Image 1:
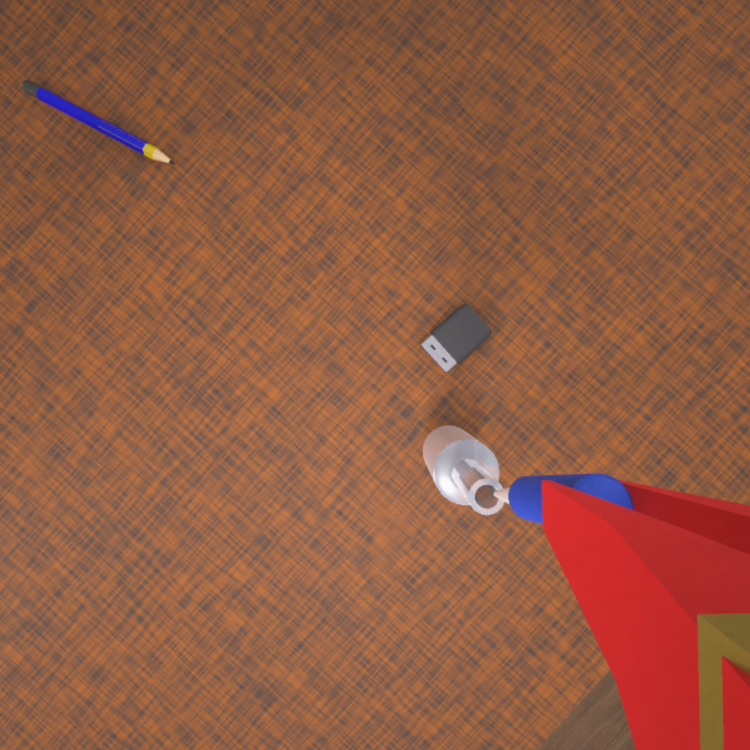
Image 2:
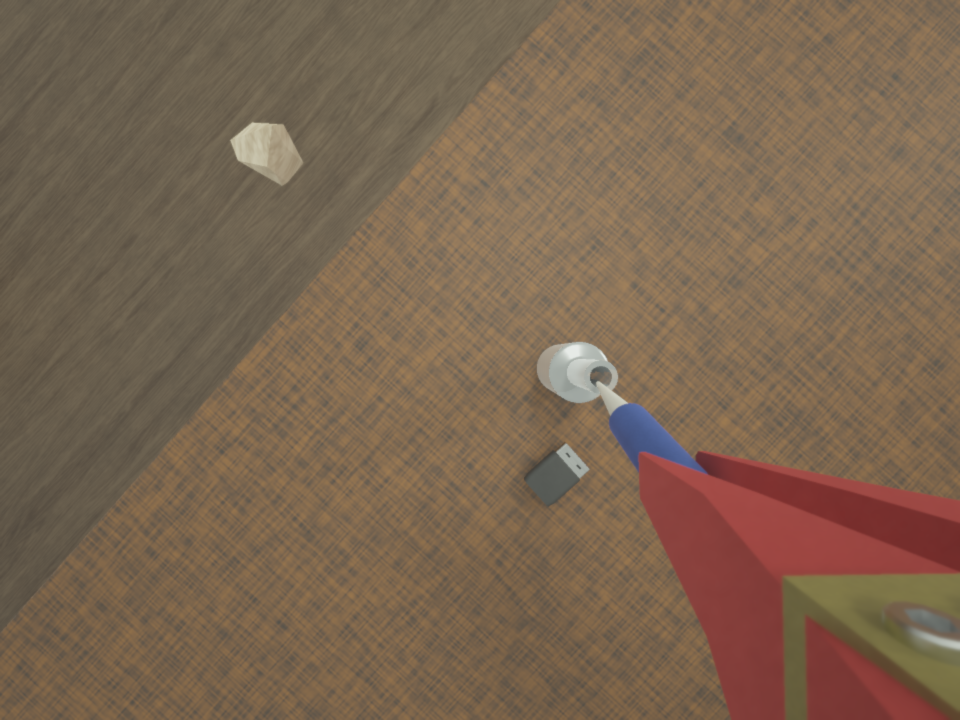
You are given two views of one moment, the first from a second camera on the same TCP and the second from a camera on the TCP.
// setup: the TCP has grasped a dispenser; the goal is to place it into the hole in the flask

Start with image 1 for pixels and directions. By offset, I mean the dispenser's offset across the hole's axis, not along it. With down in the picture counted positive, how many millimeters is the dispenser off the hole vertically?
-3.1 mm
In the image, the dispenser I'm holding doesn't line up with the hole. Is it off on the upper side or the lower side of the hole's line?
upper
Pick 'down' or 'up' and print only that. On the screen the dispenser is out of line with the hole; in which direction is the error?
up
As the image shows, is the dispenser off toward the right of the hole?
Yes
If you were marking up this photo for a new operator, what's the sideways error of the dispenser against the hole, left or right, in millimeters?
Right, 3.1 mm
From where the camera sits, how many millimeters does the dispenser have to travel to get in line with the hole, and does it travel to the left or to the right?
3.1 mm, to the left
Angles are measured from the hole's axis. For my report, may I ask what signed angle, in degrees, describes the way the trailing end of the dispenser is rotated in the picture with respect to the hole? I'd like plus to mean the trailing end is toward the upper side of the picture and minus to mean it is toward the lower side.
+15°
